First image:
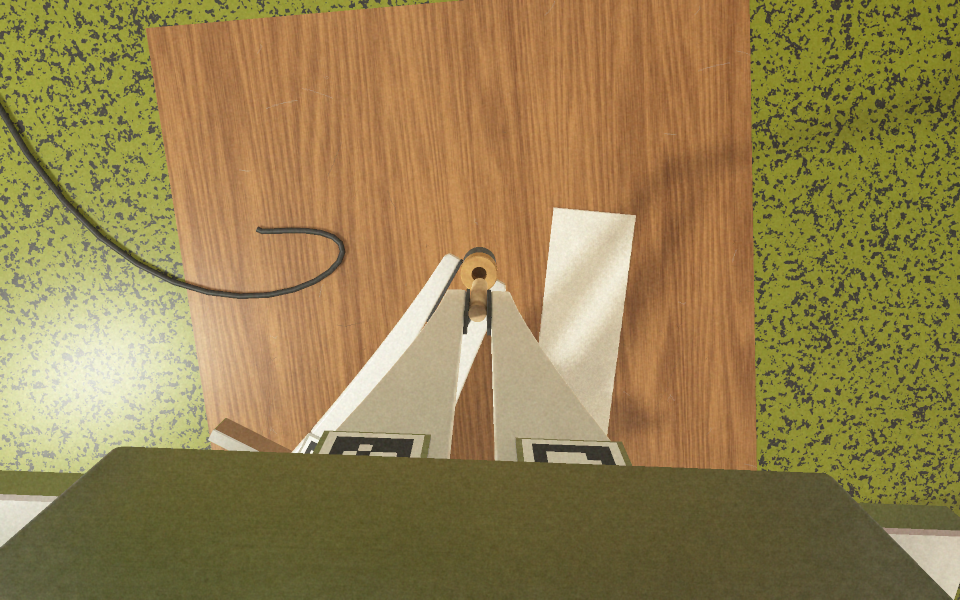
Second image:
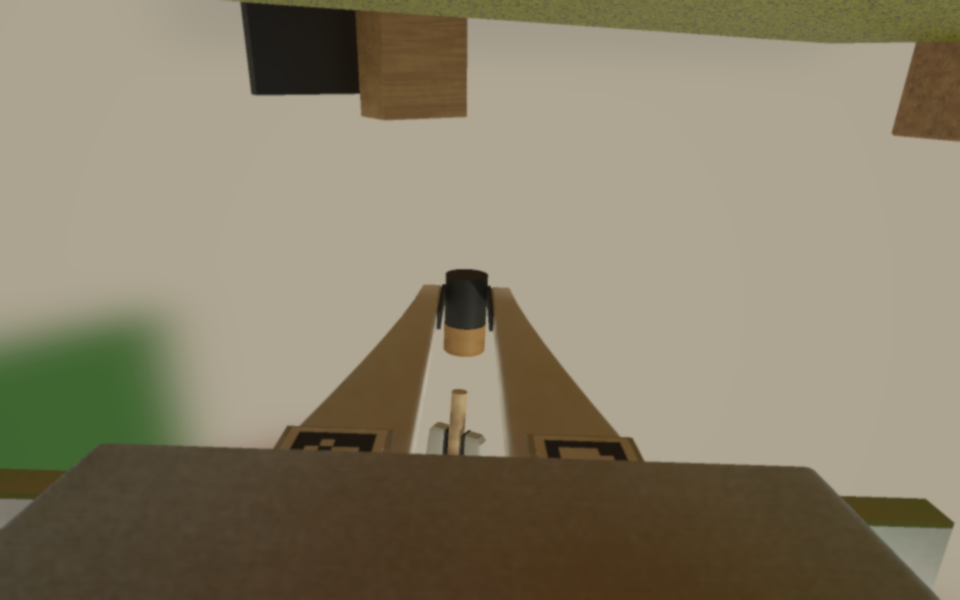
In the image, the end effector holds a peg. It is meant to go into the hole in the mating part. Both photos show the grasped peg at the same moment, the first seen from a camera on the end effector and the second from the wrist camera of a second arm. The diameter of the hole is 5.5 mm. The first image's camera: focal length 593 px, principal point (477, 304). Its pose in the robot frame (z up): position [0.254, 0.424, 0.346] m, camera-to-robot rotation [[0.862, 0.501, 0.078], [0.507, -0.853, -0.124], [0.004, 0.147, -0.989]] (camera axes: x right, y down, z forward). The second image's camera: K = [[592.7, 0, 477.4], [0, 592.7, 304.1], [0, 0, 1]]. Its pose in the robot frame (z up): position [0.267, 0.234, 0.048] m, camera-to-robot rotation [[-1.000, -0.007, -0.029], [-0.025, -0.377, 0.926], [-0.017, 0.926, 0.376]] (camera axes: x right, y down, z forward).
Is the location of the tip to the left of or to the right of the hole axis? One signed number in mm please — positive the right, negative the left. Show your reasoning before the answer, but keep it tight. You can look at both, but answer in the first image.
Tip at (479, 285), hole at (479, 274)
Gap along the axis ≈ 14.7 mm
Pushed straight in, it lands at (480, 277)
Its miss has a component of 1.0 px to the right
Scale that way ≈ 2.78 px/mm
Offset = 1.0 / 2.78 = 0.4 mm
Answer: 0.4
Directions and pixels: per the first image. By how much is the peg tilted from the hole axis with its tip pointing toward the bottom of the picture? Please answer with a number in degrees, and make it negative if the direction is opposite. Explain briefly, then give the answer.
Tip at (479, 285)
20 mm back along its center line: (478, 304)
If it were straight, that would be at (479, 298)
The difference has a component of 6.6 px toward the bottom of the picture
At about 3.22 px/mm, that's 6.6 / 3.22 = 2.0 mm
Its rear end leans asin(2.0 / 20) = 6° that way, so its tip points toward the top of the picture
Answer: -6
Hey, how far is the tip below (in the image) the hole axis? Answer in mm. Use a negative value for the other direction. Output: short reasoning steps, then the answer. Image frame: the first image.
Tip at (479, 285), hole at (479, 274)
Gap along the axis ≈ 14.7 mm
Pushed straight in, it lands at (480, 277)
Its miss has a component of 3.5 px toward the bottom of the picture
Scale that way ≈ 2.74 px/mm
Offset = 3.5 / 2.74 = 1.3 mm
Answer: 1.3
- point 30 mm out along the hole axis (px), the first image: (478, 291)
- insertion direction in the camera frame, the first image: [0.01, -0.22, 0.98]
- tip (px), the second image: (459, 391)
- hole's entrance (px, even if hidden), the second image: (464, 349)
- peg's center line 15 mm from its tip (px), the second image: (456, 433)
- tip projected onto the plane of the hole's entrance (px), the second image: (461, 350)
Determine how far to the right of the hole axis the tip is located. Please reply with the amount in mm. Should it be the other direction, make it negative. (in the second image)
-0.9
